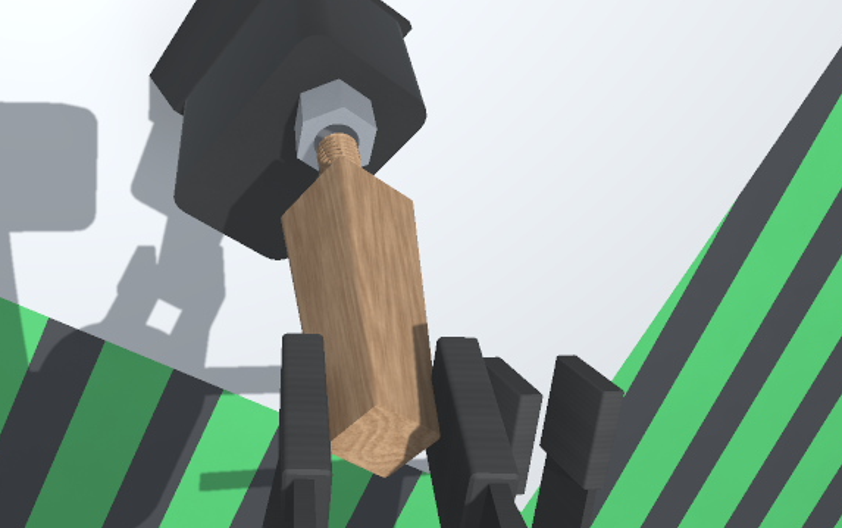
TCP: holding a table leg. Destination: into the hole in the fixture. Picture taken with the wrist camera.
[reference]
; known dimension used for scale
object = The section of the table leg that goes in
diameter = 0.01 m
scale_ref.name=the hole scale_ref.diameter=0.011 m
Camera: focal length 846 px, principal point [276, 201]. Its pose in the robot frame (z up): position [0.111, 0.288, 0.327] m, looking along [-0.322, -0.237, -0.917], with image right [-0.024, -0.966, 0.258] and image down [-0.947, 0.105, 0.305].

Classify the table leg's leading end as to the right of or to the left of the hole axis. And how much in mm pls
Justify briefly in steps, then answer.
Tip at [337, 149], hole at [336, 143]
Gap along the axis ≈ 5.1 mm
Pushed straight in, it lands at [335, 137]
Its miss has a component of 0.1 px to the left
Scale that way ≈ 4.19 px/mm
Offset = 0.1 / 4.19 = 0.0 mm
So: 0.0 mm

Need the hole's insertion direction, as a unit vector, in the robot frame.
[0.32, -0.23, -0.92]

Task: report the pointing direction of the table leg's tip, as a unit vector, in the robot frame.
[0.32, -0.23, -0.92]

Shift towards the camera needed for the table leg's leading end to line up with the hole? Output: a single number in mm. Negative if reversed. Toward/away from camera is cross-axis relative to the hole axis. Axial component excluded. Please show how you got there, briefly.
Tip at [337, 149], hole at [336, 143]
Gap along the axis ≈ 5.1 mm
Pushed straight in, it lands at [335, 137]
Its miss has a component of 5.8 px nearer to the camera
Scale that way ≈ 3.49 px/mm
Offset = 5.8 / 3.49 = 1.7 mm
So: -1.7

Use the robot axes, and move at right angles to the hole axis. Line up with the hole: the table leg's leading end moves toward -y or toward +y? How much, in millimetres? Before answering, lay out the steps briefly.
Move to the right ≈ 0.0 mm, along [0.14, -0.95, 0.28]
Move further from the camera ≈ 1.7 mm, along [-0.94, -0.22, -0.27]
y: 0.0 × -0.95 + 1.7 × -0.22 = -0.4 mm
So: -y, 0.4 mm

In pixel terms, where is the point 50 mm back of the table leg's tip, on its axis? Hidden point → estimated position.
[360, 298]

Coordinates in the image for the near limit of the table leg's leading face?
[334, 132]
